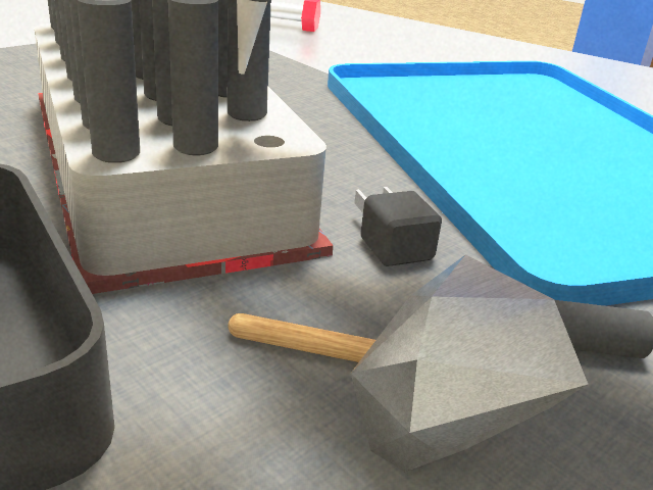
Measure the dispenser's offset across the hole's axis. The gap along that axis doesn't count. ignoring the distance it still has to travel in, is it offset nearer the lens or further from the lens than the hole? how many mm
further from the lens, 8 mm
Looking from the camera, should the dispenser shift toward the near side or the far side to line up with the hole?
Near side
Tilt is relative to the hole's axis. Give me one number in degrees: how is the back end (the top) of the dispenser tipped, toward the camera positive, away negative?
+4.6°
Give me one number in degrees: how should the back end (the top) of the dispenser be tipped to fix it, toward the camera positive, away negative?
-4.6°
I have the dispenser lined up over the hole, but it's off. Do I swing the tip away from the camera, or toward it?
Toward the camera.
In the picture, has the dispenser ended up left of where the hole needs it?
Yes
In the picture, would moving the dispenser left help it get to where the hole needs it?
No
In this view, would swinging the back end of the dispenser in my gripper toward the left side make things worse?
No
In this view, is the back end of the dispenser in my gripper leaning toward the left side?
No
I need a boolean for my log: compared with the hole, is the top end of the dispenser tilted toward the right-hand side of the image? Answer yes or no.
yes
